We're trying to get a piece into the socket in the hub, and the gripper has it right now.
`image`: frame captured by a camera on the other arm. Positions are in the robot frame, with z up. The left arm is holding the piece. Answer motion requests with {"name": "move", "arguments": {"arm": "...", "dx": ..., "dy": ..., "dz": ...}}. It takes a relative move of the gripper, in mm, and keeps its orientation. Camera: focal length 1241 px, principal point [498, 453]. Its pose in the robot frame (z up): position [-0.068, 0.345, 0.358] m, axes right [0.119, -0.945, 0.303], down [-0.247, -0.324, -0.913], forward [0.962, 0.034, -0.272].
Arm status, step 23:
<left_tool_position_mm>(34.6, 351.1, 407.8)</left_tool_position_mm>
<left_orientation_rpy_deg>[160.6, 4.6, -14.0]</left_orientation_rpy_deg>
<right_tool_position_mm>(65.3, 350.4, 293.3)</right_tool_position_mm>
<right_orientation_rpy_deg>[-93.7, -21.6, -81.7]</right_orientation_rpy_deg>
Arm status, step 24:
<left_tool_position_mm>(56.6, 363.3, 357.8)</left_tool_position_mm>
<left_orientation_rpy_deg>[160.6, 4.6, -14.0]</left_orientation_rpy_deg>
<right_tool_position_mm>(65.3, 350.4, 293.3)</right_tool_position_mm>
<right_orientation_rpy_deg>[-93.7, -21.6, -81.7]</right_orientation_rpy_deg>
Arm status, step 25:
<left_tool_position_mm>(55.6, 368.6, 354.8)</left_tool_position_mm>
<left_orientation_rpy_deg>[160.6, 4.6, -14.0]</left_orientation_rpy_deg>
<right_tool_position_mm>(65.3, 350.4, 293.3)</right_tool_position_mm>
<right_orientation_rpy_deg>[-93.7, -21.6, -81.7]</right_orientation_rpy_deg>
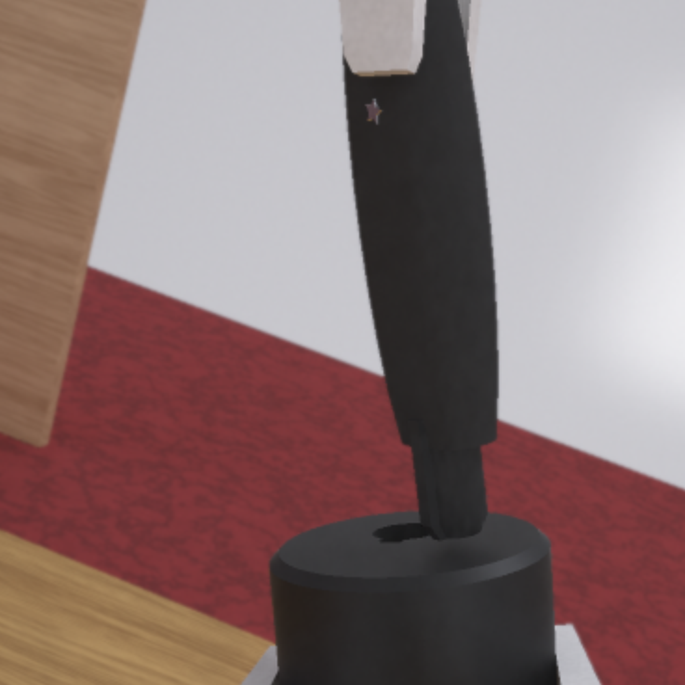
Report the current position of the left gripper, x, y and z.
(55.6, 368.6, 354.8)
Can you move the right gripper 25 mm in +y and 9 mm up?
{"name": "move", "arguments": {"arm": "right", "dx": 0.0, "dy": 25.0, "dz": 9.0}}
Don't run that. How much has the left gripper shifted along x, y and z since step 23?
(21.0, 17.5, -53.0)
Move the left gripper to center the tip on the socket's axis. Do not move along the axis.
{"name": "move", "arguments": {"arm": "left", "dx": 6.6, "dy": 6.5, "dz": -2.9}}
